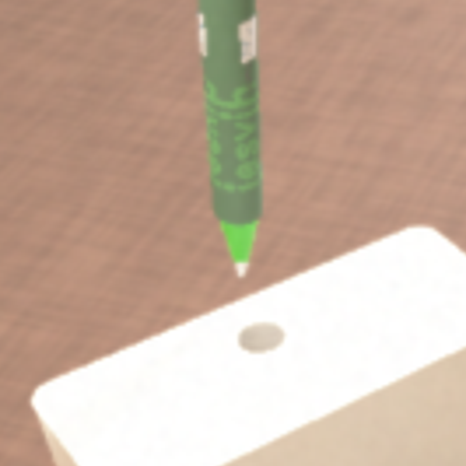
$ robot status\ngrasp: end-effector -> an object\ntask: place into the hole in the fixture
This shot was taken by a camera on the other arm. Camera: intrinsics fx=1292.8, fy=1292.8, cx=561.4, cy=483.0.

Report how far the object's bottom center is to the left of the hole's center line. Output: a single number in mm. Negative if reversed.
1.5

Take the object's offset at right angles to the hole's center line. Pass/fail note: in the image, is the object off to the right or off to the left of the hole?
Off to the left
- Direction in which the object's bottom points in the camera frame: [-0.15, 0.63, 0.76]

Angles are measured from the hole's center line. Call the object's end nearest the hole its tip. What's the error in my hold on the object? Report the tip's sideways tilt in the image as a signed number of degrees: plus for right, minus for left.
-6°

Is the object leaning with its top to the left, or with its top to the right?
Top to the right
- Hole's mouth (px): (261, 337)
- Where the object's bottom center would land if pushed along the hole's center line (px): (246, 300)

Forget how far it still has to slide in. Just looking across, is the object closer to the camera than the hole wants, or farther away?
farther away

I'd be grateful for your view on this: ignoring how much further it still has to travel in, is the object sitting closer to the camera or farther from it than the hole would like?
farther
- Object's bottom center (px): (241, 274)
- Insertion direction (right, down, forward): [-0.02, 0.69, 0.72]

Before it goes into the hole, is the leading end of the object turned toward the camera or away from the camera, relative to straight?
away
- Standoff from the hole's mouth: 6.9 mm
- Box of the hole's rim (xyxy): [235, 321, 286, 354]
